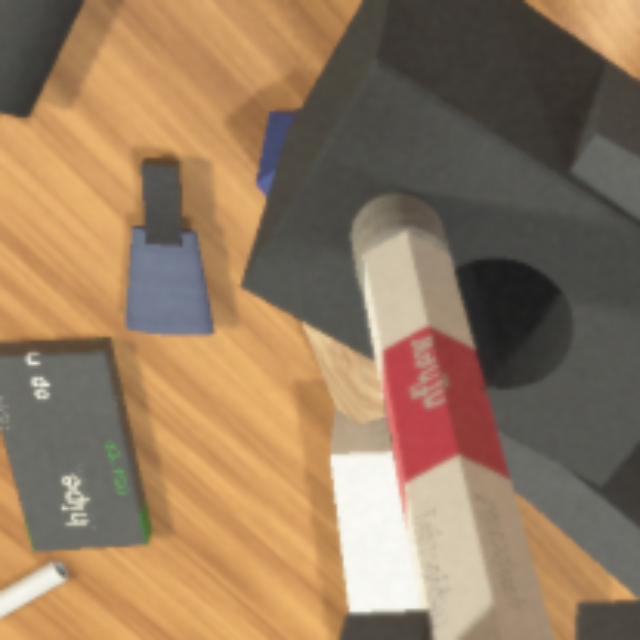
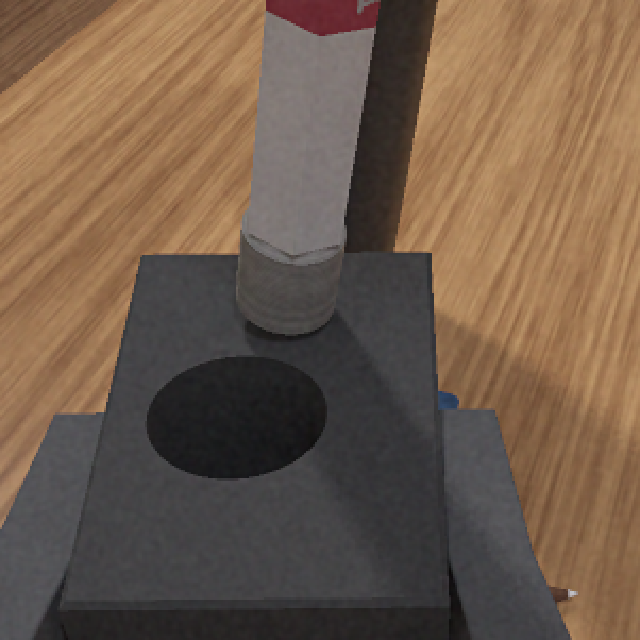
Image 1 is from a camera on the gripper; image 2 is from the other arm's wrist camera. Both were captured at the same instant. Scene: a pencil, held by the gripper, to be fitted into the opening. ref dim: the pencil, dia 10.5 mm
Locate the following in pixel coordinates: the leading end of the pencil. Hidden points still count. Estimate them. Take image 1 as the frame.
(397, 234)

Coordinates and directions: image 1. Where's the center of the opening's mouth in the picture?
(500, 325)

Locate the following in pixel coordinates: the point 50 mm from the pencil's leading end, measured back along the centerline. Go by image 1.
(445, 450)

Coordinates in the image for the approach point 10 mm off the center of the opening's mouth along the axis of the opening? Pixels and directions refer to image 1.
(496, 370)

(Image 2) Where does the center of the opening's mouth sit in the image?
(237, 414)

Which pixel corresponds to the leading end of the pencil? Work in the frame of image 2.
(284, 305)

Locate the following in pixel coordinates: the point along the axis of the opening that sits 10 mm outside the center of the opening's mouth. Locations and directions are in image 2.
(225, 334)

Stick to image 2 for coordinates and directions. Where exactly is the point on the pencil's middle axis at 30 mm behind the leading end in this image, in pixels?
(315, 52)

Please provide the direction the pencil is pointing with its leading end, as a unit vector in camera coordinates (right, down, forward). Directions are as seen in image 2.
[-0.16, 0.59, 0.79]

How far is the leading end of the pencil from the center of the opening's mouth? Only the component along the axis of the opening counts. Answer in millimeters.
1.0 mm

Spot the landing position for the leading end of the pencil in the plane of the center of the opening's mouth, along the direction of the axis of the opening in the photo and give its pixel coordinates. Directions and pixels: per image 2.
(285, 313)

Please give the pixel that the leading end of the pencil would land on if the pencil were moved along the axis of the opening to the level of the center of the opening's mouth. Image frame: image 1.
(398, 230)

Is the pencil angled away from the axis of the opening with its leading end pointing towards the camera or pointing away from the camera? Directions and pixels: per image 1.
Away

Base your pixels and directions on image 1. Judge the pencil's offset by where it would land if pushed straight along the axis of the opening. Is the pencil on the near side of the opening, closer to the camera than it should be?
Yes

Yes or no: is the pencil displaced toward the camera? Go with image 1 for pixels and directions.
Yes

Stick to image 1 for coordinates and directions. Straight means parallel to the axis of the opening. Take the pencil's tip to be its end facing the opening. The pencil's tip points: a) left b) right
a

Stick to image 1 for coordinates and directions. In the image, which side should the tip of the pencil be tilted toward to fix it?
Right

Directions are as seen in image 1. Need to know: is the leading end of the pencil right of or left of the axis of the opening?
Left

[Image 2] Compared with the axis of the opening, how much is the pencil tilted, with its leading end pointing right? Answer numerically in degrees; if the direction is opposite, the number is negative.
-9
